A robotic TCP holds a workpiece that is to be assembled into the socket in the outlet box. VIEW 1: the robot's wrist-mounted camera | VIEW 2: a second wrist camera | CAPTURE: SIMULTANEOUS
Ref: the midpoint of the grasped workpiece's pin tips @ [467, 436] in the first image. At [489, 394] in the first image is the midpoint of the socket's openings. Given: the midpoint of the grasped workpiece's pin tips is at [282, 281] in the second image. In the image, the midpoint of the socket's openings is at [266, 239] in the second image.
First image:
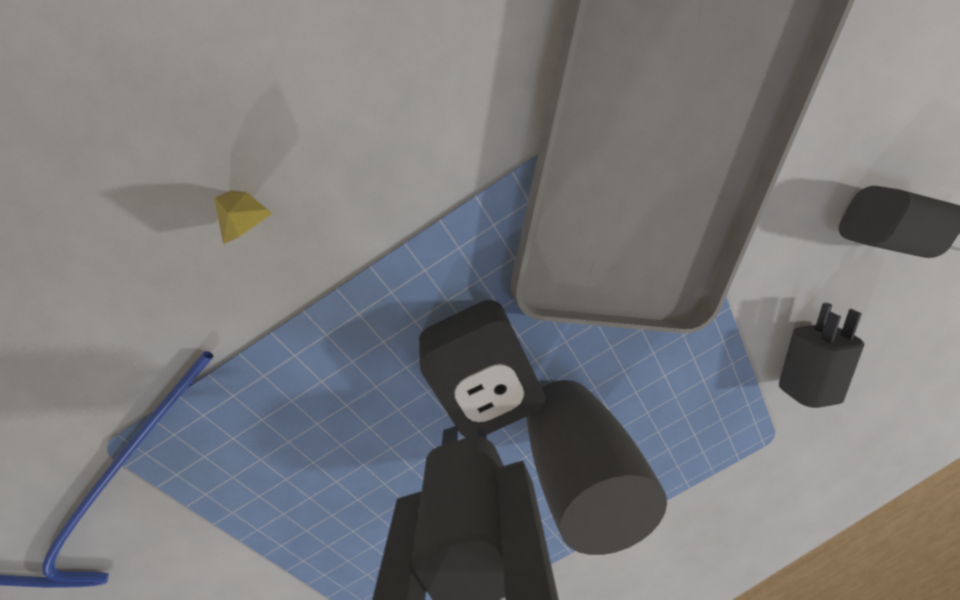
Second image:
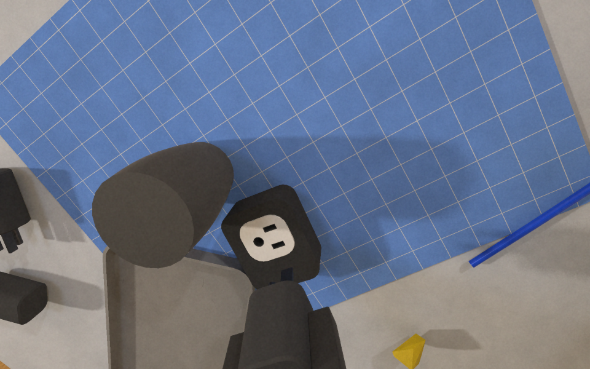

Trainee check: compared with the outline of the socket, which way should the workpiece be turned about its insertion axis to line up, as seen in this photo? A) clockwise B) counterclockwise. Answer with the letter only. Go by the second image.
B

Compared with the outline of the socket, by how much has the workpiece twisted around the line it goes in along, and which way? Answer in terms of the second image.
Clockwise, 4°.

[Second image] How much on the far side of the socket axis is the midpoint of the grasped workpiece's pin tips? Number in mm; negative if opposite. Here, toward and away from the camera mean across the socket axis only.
+0.7

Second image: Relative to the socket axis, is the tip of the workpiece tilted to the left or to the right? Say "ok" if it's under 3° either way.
Left

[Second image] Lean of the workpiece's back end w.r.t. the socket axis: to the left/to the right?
Right
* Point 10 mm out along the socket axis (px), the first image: [493, 407]
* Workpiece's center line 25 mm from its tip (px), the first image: [467, 482]
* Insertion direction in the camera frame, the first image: [-0.15, -0.41, 0.90]
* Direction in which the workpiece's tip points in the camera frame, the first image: [-0.02, -0.38, 0.92]
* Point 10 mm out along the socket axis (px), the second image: [263, 247]
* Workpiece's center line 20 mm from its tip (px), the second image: [281, 309]
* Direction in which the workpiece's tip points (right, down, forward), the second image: [-0.02, -0.38, 0.92]
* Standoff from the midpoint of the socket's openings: 33.3 mm
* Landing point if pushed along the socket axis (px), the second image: [290, 248]
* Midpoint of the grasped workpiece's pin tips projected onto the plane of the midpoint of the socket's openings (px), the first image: [459, 388]

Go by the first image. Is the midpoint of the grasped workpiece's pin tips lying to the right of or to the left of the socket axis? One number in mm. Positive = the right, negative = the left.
-14.1

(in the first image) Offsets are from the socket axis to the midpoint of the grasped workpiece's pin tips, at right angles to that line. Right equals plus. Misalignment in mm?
-14.1 mm
